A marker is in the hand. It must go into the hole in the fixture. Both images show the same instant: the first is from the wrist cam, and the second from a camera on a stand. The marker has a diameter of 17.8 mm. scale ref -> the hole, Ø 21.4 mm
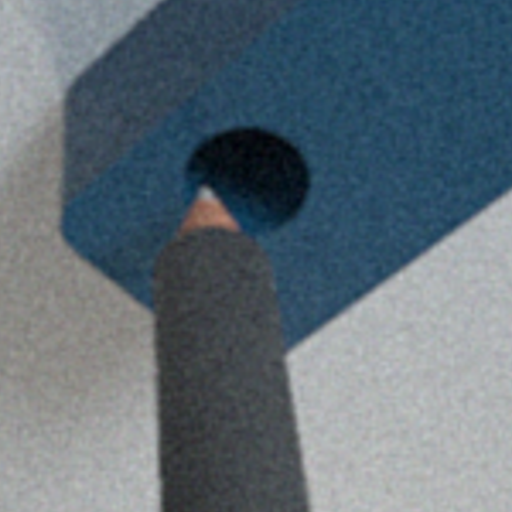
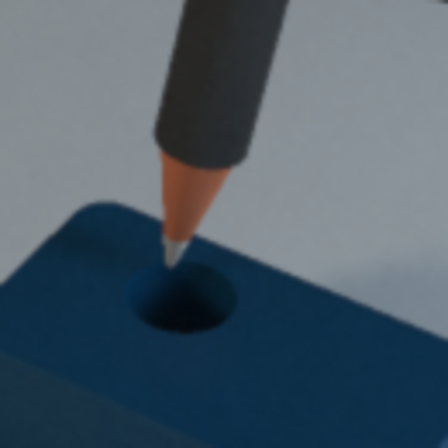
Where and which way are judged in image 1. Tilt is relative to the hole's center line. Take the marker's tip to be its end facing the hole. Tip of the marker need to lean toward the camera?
Yes
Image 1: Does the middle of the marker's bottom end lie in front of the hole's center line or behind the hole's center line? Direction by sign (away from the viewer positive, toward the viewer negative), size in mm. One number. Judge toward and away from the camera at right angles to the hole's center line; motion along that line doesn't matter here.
0
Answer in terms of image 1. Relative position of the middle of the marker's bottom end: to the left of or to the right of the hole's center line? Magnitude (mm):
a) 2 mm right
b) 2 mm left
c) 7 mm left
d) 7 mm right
c
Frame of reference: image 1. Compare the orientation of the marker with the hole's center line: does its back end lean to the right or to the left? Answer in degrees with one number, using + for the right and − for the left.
0.7
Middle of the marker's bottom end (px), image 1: x=204, y=194
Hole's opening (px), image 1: x=246, y=183
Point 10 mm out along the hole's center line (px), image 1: x=250, y=219
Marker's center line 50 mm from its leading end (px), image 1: x=220, y=357
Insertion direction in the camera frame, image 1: [-0.11, -0.74, 0.66]
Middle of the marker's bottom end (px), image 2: x=170, y=263
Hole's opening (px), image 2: x=181, y=296
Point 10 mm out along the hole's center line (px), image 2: x=184, y=255
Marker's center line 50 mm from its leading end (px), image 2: x=225, y=43
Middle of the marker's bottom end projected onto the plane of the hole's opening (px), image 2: x=169, y=273
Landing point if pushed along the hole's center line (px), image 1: x=203, y=185
